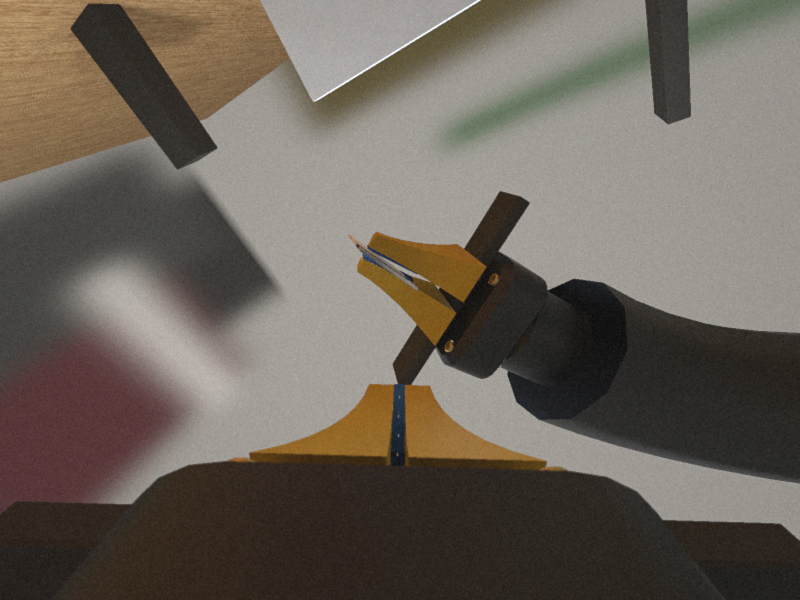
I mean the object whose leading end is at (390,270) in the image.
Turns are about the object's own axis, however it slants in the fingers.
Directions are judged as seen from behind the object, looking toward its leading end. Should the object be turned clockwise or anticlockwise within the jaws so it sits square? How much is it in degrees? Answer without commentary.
Clockwise, 9 deg
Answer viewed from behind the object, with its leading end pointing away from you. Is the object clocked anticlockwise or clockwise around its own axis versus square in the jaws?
Anticlockwise
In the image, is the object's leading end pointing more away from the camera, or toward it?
Toward
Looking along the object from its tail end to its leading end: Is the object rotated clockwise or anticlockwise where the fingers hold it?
Anticlockwise
